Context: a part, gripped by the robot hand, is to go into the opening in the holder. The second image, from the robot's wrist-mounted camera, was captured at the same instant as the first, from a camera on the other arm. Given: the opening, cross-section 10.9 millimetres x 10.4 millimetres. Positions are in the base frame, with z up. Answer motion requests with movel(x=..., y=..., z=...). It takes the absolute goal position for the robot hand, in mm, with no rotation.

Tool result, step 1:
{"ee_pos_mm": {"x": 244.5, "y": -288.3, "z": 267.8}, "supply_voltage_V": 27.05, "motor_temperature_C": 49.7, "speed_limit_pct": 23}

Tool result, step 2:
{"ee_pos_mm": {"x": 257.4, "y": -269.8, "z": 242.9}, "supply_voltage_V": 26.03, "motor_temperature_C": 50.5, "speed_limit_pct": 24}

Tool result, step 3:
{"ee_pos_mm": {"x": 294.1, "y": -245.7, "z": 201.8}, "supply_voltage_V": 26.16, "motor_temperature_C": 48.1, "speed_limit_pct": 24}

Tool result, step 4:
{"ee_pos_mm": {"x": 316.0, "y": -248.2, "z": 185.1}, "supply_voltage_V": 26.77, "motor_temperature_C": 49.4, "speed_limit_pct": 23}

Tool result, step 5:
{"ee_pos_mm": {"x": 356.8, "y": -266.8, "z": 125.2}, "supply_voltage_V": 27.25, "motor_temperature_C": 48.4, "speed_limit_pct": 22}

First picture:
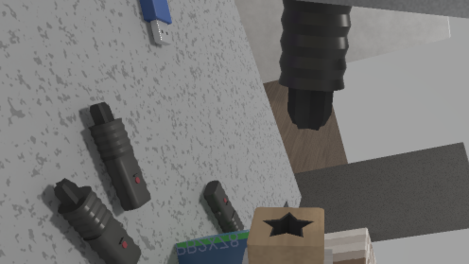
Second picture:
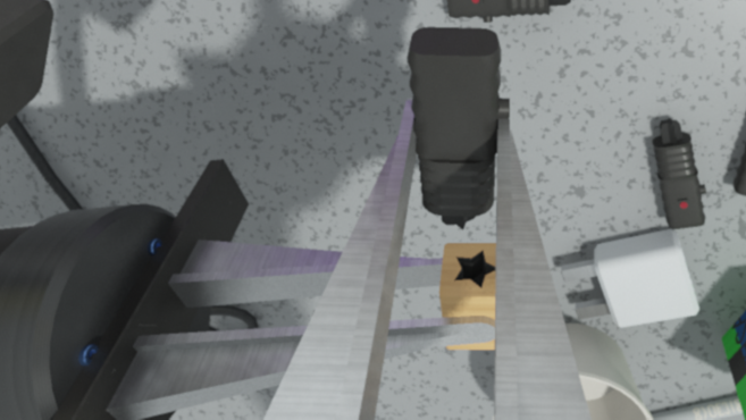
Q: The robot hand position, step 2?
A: {"x": 257.4, "y": -269.8, "z": 242.9}
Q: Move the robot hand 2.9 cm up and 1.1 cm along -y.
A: movel(x=356.8, y=-277.8, z=154.2)
